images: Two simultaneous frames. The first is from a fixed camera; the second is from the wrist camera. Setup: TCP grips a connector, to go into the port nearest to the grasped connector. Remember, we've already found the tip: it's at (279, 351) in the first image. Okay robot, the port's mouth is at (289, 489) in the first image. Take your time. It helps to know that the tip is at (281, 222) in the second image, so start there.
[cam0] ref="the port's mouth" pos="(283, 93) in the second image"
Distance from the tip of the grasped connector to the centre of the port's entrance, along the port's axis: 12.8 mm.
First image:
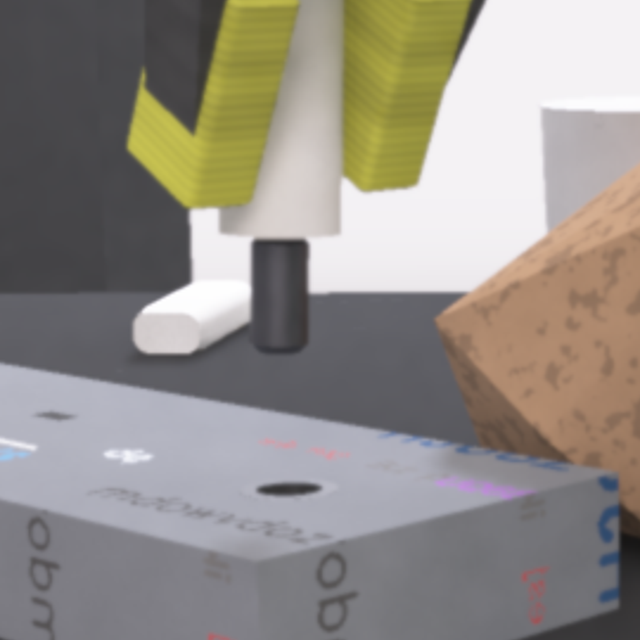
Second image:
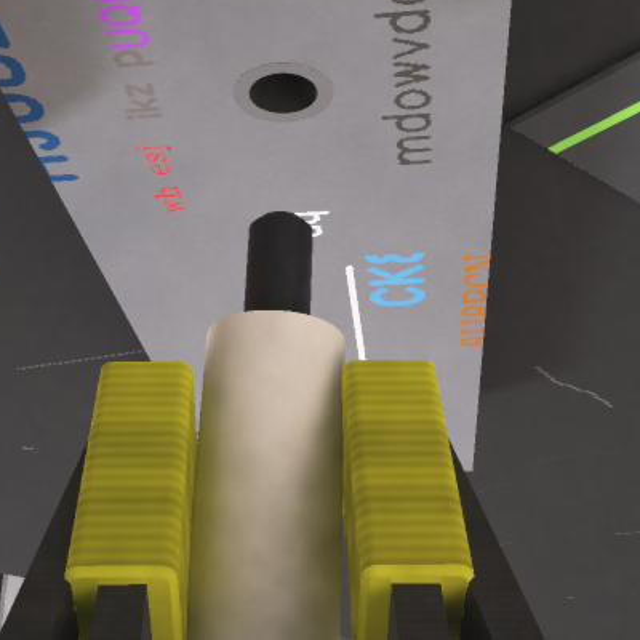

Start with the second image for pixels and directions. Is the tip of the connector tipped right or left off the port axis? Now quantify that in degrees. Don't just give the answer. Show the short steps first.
Tip at (281, 222)
30 mm back along its center line: (263, 579)
If it were straight, that would be at (281, 579)
The difference has a component of 17.5 px left
At about 13.71 px/mm, that's 17.5 / 13.71 = 1.3 mm
Its tail end leans asin(1.3 / 30) = 2° that way, so its tip points right
Answer: 2 degrees right
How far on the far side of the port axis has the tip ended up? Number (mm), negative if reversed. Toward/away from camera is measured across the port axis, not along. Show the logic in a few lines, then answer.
The second image: tip at (281, 222), port at (283, 93)
The first image: tip at (279, 351), port at (289, 489)
Let g be the gap along the axis, d the offset away from the second image's camera, and s the offset to the right in the second image
s ≈ -0.1 mm
In the second image it looks 11.1 mm out along the axis: 0.81 g + 0.59 d = 11.1
In the first image it looks -0.5 mm across the axis (right is positive): -0.56 d - 0.83 s = -0.5
Solving: g = 12.9 mm, d = 1.0 mm
Answer: 1.0
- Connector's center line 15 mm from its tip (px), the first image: (280, 189)
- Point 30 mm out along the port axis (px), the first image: (280, 167)
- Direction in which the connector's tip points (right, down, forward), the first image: [-0.02, 0.99, 0.13]
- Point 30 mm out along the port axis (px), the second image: (283, 407)
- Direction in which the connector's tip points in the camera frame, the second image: [0.05, -0.86, 0.50]
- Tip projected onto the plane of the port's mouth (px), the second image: (281, 100)
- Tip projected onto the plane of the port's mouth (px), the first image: (283, 487)
